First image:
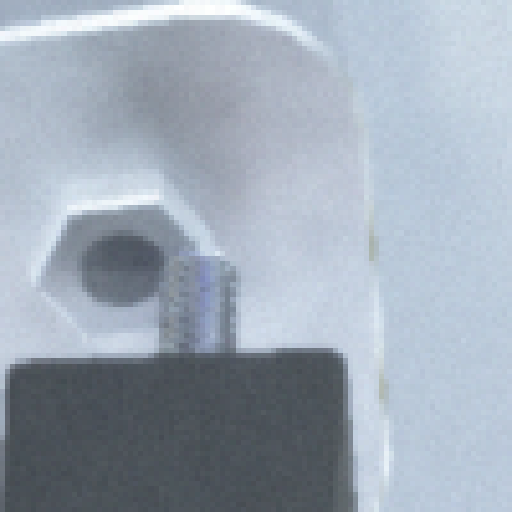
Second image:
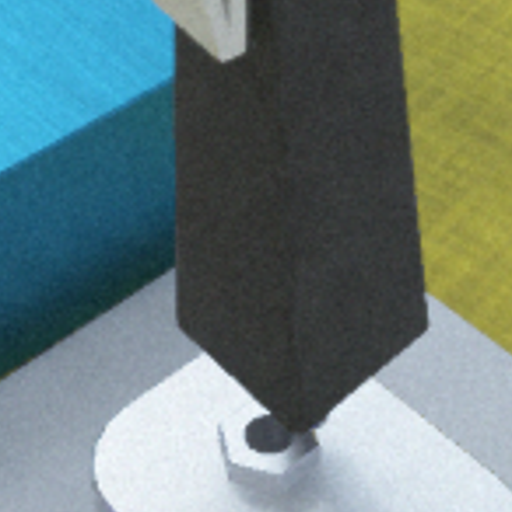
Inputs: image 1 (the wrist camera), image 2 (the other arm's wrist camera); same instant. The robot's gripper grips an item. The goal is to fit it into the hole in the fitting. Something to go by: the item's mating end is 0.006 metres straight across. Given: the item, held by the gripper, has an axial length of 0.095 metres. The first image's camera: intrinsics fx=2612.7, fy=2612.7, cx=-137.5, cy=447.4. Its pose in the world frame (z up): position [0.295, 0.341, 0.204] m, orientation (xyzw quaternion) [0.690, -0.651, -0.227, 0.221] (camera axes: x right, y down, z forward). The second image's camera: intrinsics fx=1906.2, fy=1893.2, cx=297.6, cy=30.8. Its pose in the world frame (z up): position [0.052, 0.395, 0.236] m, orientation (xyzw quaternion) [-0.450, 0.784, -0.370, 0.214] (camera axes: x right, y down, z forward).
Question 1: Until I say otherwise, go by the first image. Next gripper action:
Tilt the item's tail end 7 degrees to the right and 6 degrees nearer to the camera, pivoting on its tip. Shift the item 5.8 mm to the left and 1.1 mm nearer to the camera. Then slide it straight in.
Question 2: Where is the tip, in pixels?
(201, 276)
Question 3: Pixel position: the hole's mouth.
(122, 270)
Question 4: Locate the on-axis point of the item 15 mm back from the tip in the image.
(191, 412)
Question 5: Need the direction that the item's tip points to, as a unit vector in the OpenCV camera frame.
[0.14, -0.69, 0.71]
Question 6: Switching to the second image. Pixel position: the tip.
(307, 412)
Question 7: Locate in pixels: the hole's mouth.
(268, 434)
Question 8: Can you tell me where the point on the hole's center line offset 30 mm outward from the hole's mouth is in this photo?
(265, 274)
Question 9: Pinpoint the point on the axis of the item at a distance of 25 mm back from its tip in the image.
(301, 307)
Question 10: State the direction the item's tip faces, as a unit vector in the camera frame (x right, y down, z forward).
[0.03, 0.66, 0.75]
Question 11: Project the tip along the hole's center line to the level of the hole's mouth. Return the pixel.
(307, 415)
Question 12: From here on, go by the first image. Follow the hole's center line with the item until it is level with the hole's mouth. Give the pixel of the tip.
(200, 272)
